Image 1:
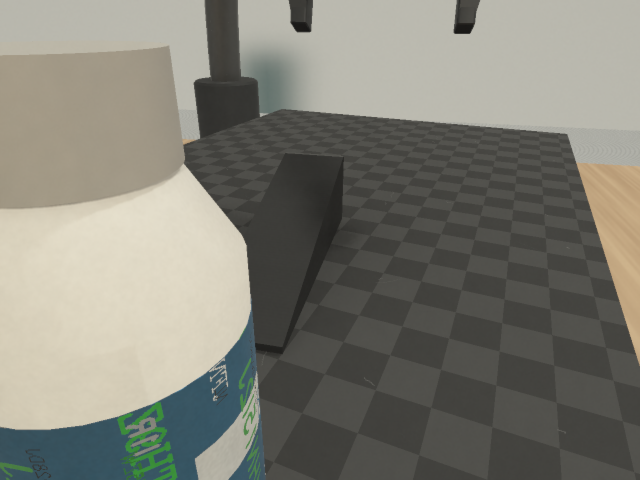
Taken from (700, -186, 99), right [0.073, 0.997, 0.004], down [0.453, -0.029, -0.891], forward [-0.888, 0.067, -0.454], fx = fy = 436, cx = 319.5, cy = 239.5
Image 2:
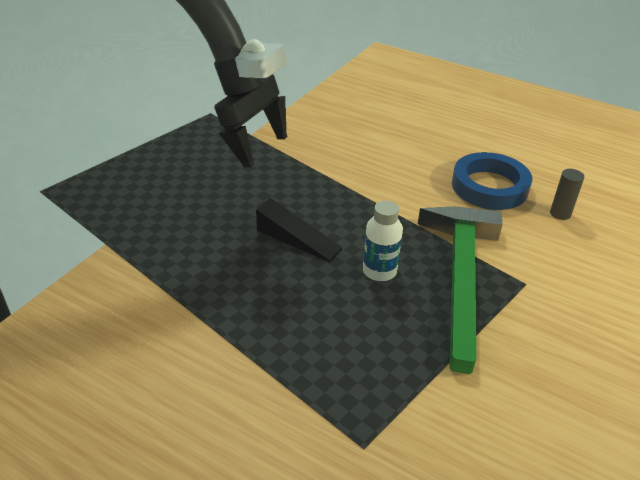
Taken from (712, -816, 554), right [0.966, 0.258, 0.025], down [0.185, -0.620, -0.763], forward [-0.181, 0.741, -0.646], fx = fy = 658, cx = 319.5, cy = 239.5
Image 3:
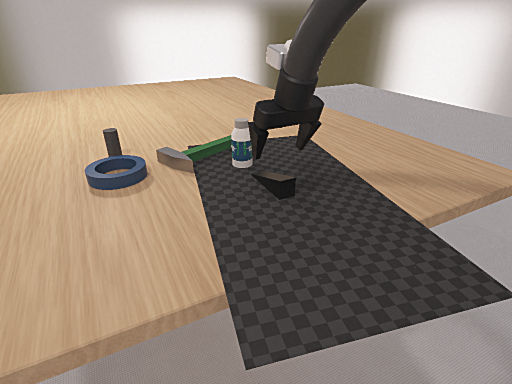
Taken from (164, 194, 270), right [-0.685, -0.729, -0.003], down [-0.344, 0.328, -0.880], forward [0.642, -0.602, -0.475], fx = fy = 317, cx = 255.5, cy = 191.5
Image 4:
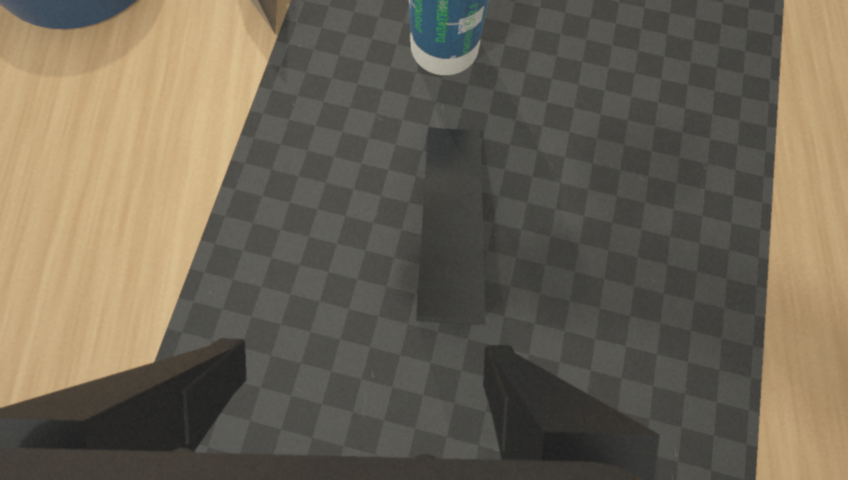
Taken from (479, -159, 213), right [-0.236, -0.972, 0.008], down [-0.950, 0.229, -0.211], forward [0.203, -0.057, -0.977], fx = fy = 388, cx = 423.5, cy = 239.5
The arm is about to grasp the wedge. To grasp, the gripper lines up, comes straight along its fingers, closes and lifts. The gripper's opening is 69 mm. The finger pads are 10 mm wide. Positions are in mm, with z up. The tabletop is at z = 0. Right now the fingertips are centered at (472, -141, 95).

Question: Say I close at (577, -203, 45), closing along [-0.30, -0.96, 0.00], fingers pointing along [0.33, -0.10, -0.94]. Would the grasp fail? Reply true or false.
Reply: true
